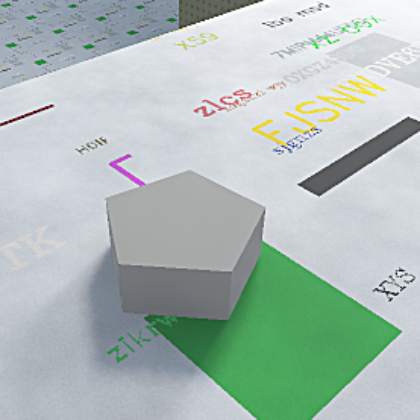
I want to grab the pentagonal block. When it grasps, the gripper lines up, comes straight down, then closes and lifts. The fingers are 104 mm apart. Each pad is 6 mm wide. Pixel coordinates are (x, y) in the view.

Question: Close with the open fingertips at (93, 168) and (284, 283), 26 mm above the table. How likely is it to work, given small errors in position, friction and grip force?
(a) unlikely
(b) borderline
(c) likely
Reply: b
